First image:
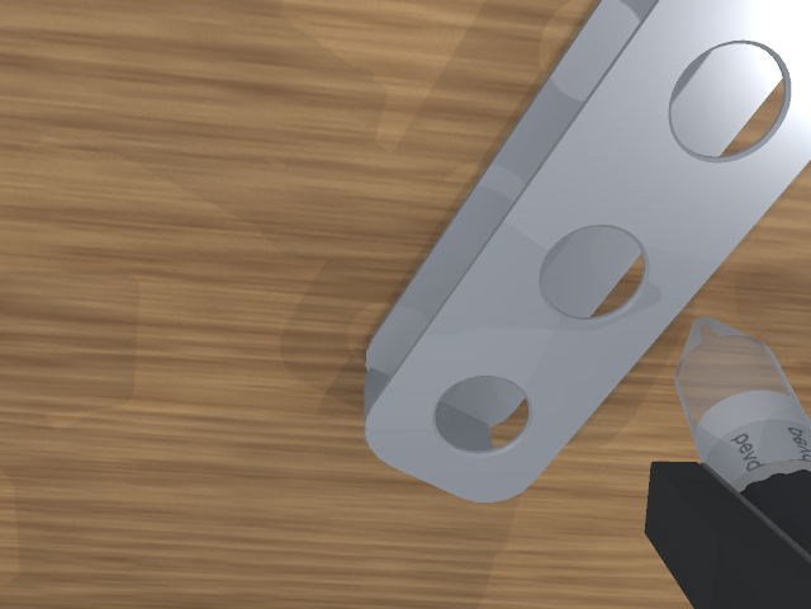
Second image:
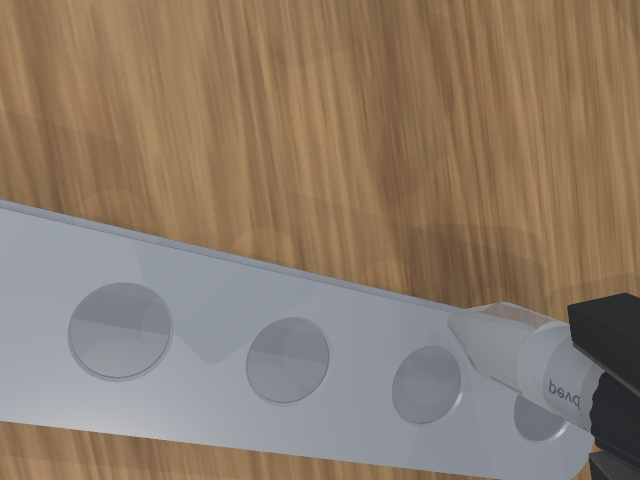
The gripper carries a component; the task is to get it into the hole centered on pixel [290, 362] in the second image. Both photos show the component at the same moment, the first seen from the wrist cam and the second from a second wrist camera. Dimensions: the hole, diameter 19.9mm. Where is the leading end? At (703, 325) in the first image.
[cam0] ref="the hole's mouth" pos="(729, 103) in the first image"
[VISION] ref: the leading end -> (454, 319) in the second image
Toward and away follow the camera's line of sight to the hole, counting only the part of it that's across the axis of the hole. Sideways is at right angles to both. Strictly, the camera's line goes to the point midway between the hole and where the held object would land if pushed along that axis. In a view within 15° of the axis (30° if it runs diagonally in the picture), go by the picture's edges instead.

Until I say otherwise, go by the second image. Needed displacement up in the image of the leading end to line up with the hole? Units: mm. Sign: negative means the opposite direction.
-27.2
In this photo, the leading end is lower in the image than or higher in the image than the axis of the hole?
Higher
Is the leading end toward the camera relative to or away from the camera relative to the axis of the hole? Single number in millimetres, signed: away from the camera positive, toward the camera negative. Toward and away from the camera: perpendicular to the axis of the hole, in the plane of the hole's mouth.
27.1
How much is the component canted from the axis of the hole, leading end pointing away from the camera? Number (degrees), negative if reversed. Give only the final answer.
-7
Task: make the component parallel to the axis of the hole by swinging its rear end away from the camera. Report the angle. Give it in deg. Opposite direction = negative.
-7
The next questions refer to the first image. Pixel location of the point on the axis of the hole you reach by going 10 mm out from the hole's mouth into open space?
(754, 119)
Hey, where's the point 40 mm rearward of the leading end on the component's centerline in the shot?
(772, 483)
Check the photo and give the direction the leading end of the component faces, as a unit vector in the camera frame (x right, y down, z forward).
[0.06, -0.54, 0.84]
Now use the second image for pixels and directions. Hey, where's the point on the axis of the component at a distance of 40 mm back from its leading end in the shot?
(594, 382)
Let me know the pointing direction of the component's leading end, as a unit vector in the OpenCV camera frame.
[-0.45, -0.17, 0.88]
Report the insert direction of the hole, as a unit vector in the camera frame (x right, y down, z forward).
[-0.36, -0.10, 0.93]
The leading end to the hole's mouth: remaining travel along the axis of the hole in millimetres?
9.9 mm
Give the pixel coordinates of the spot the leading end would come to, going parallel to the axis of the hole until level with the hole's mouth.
(432, 311)
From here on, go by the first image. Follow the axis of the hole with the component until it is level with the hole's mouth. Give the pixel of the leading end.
(685, 300)
